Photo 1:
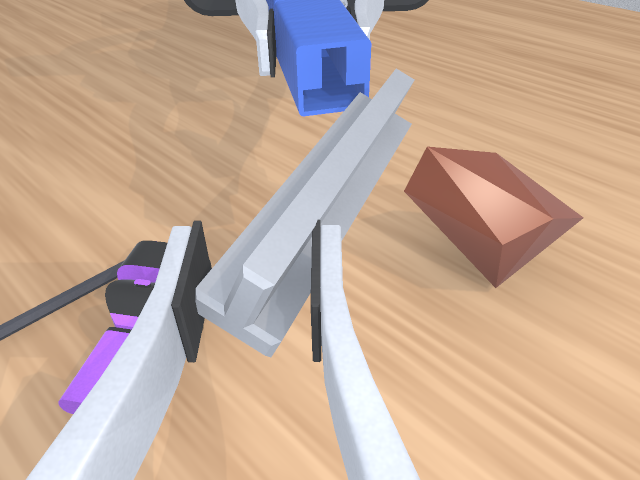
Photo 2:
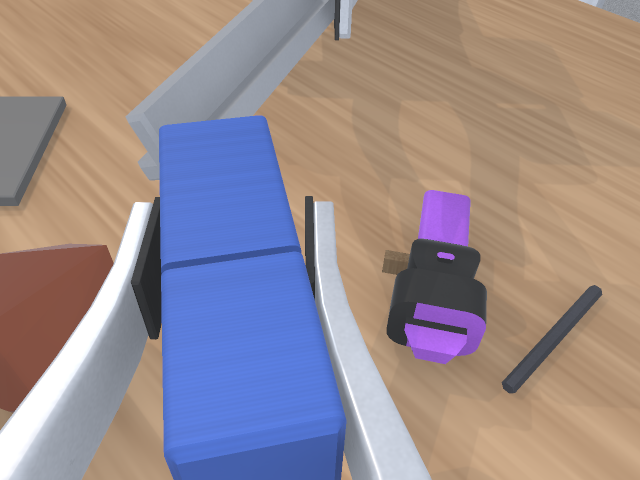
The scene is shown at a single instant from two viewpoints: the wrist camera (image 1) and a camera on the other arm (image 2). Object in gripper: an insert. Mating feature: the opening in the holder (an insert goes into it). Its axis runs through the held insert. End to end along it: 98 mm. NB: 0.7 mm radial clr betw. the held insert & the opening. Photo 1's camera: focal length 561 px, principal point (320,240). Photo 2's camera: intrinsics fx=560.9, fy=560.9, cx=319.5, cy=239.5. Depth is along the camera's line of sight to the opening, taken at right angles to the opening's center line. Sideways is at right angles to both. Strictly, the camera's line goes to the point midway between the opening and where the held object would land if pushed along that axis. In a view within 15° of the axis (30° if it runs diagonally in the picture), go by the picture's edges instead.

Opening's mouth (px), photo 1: (334,79)
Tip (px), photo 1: (391,98)
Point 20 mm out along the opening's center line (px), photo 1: (350,108)
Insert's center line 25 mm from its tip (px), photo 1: (366,133)
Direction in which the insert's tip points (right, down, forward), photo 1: [0.37, -0.58, 0.73]
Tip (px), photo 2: (153,150)
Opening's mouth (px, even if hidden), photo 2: (218,163)
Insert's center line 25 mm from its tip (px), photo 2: (205,97)
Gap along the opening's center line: 12 mm
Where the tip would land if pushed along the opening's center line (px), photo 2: (153,180)
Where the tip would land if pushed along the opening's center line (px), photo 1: (380,81)

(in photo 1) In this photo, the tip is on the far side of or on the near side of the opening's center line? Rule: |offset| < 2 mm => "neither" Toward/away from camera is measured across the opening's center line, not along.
Far side

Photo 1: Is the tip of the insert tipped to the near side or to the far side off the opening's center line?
Far side

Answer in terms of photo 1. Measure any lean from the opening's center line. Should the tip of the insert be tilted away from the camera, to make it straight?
No

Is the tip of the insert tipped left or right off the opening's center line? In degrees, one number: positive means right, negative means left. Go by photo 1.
27.4

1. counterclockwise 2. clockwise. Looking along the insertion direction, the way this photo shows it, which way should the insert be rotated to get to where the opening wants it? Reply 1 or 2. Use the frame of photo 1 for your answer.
1

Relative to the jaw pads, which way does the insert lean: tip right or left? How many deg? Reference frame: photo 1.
Right, 21.6°

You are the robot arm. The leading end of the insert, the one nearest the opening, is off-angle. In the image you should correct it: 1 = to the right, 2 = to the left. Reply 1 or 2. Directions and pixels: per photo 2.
1

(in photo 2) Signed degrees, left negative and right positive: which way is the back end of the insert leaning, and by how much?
+33.9°
